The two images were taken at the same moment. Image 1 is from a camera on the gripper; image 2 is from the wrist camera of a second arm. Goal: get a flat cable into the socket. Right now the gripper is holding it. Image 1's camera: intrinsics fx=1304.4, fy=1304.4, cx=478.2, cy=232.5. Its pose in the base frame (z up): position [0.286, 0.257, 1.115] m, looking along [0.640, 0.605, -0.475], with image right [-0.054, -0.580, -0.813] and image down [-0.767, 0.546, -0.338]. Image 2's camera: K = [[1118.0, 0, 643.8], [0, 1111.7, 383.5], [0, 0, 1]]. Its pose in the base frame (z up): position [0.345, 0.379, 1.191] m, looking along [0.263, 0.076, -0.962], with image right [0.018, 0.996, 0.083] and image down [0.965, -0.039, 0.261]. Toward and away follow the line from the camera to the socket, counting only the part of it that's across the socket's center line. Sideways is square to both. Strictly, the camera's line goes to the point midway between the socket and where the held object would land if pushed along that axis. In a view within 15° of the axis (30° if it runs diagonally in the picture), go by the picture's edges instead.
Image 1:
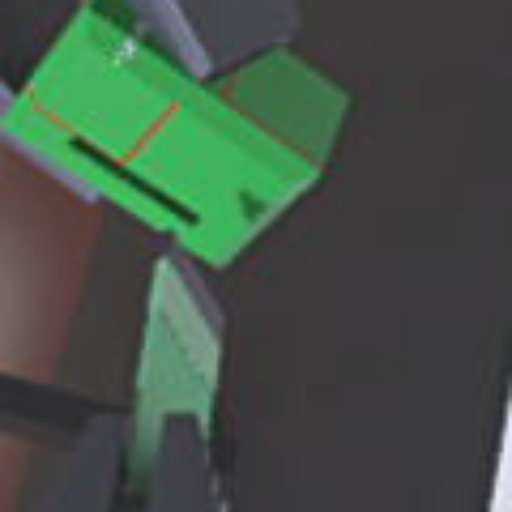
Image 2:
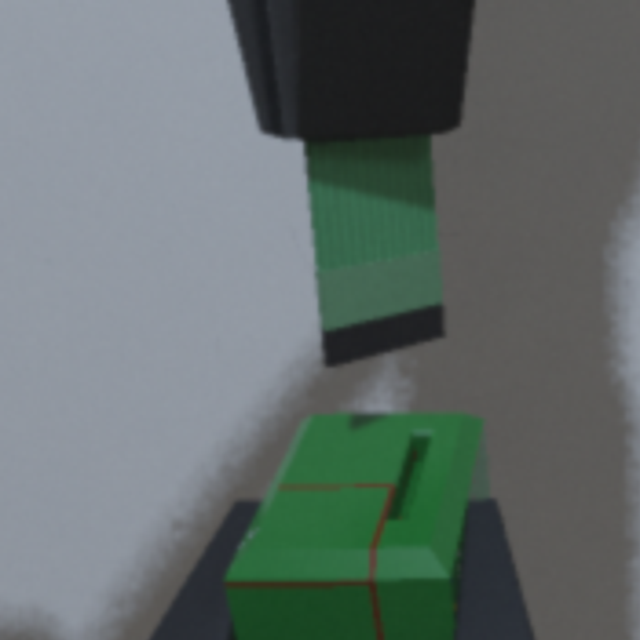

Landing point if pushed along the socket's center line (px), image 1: [220, 216]

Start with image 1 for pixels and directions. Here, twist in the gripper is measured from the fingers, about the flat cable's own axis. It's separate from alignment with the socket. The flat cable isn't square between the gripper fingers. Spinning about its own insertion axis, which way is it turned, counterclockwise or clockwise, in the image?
counterclockwise

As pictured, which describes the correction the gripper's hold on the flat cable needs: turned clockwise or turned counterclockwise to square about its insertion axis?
It needs to be turned clockwise.
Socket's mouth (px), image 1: [136, 183]
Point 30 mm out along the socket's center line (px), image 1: [28, 388]
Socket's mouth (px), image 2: [409, 472]
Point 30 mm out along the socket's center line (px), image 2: [376, 199]
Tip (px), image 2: [387, 350]
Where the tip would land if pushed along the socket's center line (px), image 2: [396, 426]

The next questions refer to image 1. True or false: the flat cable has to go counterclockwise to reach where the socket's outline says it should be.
True.

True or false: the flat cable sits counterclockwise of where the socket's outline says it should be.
False.
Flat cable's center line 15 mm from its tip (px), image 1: [176, 394]
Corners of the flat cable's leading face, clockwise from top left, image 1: [163, 229], [173, 228], [223, 318], [214, 319]

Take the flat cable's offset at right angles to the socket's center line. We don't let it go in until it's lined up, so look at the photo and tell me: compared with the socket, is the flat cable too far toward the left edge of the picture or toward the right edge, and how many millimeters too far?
Toward the right edge, 9.8 mm

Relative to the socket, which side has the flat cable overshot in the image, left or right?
Right
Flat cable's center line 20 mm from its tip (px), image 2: [372, 163]
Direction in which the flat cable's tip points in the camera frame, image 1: [-0.02, -0.76, 0.65]
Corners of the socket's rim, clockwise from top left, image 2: [412, 431], [430, 431], [405, 518], [384, 518]

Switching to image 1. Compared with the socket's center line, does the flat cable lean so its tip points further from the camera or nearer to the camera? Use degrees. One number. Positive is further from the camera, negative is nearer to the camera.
-2
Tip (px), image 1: [194, 275]

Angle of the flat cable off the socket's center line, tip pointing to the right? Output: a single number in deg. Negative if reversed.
-12

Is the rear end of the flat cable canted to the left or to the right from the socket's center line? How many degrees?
Right, 12°
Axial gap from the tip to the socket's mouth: 9.5 mm
